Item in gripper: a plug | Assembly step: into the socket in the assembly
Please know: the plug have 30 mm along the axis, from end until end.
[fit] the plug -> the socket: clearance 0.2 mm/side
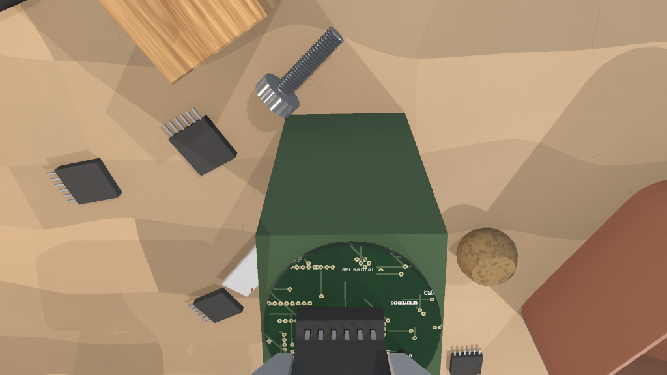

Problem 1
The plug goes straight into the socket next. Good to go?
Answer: Yes. It's lined up and straight, so push it straight in.
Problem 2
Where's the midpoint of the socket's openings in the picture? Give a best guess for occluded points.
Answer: (340, 332)
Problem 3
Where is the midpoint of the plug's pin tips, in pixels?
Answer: (340, 332)
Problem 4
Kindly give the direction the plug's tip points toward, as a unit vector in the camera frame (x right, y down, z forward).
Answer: [0.02, -0.23, 0.97]
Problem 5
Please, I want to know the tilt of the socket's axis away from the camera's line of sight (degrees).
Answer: 34°
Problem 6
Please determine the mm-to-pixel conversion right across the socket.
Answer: 3.7
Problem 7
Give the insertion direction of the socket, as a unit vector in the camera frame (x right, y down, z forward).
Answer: [0.02, -0.23, 0.97]
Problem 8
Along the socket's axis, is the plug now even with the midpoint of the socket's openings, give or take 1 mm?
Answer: yes
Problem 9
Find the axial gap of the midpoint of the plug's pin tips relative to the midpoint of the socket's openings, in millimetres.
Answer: 0.2 mm
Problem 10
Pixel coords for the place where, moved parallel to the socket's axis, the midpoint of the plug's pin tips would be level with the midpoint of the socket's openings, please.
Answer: (340, 331)
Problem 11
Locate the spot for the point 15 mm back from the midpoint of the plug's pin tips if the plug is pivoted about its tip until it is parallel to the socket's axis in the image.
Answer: (340, 370)
